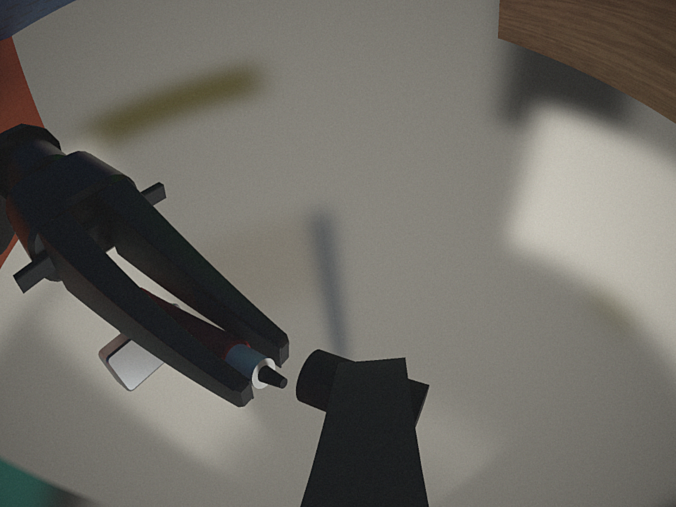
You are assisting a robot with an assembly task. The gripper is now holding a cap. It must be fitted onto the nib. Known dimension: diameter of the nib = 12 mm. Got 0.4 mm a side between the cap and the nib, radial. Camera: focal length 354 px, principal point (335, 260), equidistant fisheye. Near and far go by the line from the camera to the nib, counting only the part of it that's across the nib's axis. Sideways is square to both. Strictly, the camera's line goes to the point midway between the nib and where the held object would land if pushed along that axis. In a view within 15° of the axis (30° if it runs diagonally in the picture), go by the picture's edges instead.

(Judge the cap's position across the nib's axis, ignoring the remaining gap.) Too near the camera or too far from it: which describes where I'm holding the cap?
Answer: Too near the camera.
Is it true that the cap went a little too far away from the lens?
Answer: No
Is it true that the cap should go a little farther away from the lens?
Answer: Yes
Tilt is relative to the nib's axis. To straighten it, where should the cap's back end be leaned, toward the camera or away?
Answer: It should be leaned toward the camera.
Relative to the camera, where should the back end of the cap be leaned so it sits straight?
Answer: Toward the camera
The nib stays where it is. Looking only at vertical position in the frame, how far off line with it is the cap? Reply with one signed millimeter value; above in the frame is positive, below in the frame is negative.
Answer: +5 mm
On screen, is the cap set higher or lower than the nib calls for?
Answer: higher
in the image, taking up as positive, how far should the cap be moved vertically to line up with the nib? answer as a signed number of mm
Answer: -5 mm
